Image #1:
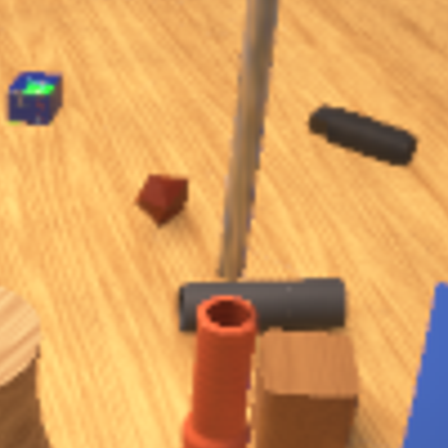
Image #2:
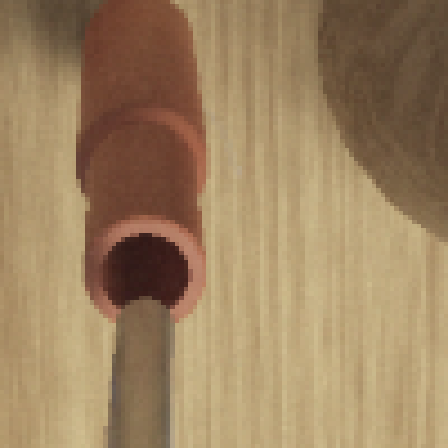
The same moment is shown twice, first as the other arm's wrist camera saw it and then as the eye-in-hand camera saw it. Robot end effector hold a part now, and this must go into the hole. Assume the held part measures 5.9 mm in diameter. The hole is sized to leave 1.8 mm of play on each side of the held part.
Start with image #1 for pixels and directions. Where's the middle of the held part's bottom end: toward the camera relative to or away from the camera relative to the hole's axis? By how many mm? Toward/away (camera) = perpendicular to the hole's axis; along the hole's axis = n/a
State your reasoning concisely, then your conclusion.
Image #1: leading end at [230, 273], hole at [228, 313]
Image #2: leading end at [145, 325], hole at [145, 275]
Let g be the gap along the axis, d the offset away from image #1's camera, and s the offset to the right in image #1
s ≈ -0.4 mm
In image #1 it looks 8.3 mm out along the axis: 0.79 g + 0.62 d = 8.3
In image #2 it looks 5.0 mm out along the axis: 0.39 g + 0.86 d - 0.33 s = 5.0
Solving: g = 9.4 mm, d = 1.4 mm
Final answer: away, 1.4 mm

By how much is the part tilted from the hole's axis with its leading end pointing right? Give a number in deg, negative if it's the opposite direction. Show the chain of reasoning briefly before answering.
Leading end at [230, 273]
50 mm back along its center line: [257, 49]
If it were straight, that would be at [248, 49]
The difference has a component of 9.1 px right
At about 5.59 px/mm, that's 9.1 / 5.59 = 1.6 mm
Its back end leans asin(1.6 / 50) = 2° that way, so its leading end points left
Final answer: -2

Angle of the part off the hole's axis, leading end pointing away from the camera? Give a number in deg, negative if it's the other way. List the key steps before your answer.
Leading end at [230, 273]
50 mm back along its center line: [257, 49]
If it were straight, that would be at [248, 49]
The difference has a component of 1.4 px away from the camera
At about 2.12 px/mm, that's 1.4 / 2.12 = 0.7 mm
Its back end leans asin(0.7 / 50) = 1° that way, so its leading end points toward the camera
Final answer: -1

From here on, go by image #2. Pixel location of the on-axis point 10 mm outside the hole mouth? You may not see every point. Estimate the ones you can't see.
[146, 314]

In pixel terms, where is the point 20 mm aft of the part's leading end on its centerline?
[139, 416]

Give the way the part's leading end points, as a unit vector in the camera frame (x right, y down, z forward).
[0.03, -0.32, 0.95]

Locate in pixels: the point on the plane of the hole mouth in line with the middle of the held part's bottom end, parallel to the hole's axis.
[144, 288]

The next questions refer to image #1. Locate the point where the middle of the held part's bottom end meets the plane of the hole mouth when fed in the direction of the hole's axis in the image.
[226, 309]
